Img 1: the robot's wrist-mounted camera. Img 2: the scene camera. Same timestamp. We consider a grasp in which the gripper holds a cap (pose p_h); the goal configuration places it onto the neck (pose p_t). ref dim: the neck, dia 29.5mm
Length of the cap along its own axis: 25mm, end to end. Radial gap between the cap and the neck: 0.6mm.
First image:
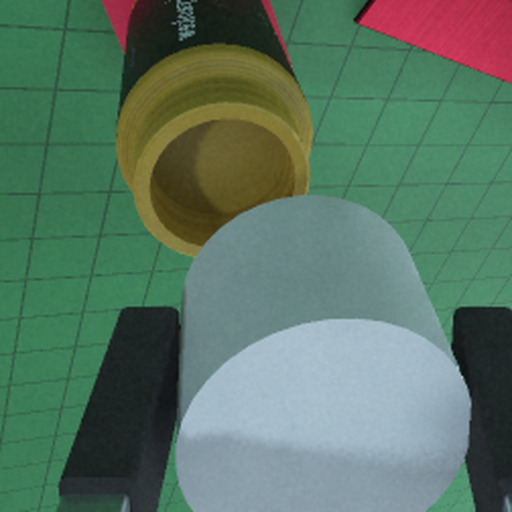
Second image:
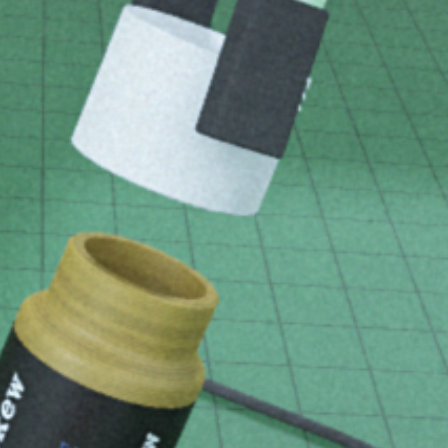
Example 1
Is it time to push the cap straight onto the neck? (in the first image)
Not yet. Tilt the cap's back end 3° right, pivoting on its leading end. Shift the cap 7.8 mm left and 9.5 mm to the near side. Then push it straight on.
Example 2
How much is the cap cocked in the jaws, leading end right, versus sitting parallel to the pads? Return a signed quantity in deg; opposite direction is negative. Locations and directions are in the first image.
-8
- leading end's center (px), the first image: [300, 298]
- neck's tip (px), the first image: [223, 184]
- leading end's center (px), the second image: [164, 175]
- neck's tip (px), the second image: [145, 267]
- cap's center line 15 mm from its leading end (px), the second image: [196, 96]
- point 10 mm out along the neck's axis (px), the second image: [166, 218]
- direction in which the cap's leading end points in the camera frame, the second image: [-0.38, 0.92, 0.07]
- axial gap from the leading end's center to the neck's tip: 20.0 mm
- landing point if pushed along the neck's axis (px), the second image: [120, 277]
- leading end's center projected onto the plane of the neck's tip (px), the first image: [279, 220]
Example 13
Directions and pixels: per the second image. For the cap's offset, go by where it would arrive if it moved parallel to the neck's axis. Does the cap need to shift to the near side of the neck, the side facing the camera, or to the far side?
far
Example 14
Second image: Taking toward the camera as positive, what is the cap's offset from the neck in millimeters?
11.8 mm
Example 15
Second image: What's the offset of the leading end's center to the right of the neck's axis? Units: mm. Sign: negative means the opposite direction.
-3.4
